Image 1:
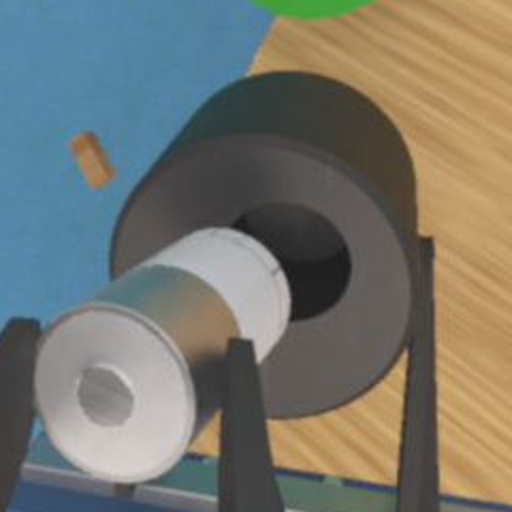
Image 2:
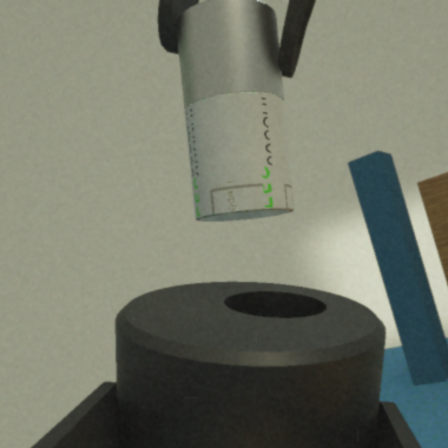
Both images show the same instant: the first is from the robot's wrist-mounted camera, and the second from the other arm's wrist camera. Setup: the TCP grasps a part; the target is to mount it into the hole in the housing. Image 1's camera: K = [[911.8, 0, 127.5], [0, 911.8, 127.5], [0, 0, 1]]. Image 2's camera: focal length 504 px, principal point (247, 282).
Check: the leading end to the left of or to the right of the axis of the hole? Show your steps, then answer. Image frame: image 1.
Leading end at (222, 295), hole at (284, 263)
Gap along the axis ≈ 22.5 mm
Pushed straight in, it lands at (242, 248)
Its miss has a component of 45.3 px to the left
Scale that way ≈ 4.82 px/mm
Offset = 45.3 / 4.82 = 9.4 mm
Final answer: Left
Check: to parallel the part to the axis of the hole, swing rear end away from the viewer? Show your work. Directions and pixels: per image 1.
Leading end at (222, 295)
50 mm back along its center line: (108, 394)
If it were straight, that would be at (156, 455)
The difference has a component of 32.8 px toward the viewer
At about 5.95 px/mm, that's 32.8 / 5.95 = 5.5 mm
Its rear end leans asin(5.5 / 50) = 6° that way, so its leading end points away from the viewer
Final answer: Yes
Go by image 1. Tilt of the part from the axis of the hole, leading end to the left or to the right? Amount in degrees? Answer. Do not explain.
Right, 11 degrees
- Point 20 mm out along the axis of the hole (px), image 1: (272, 306)
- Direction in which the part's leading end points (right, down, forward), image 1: [0.41, -0.11, 0.90]
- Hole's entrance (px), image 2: (275, 303)
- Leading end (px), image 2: (245, 216)
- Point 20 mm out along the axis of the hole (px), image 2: (278, 228)
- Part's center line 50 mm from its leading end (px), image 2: (226, 22)
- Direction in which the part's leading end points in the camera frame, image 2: [0.10, 0.99, 0.05]
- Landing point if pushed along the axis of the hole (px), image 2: (242, 299)
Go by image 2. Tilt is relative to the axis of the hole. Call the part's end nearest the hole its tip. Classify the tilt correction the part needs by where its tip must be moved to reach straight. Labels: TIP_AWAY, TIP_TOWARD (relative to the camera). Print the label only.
TIP_AWAY
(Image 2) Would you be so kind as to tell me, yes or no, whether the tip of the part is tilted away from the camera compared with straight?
No
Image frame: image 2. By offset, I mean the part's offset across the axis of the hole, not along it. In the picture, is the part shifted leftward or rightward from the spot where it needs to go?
It's shifted leftward.
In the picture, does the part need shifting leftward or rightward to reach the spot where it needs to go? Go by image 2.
It needs shifting rightward.
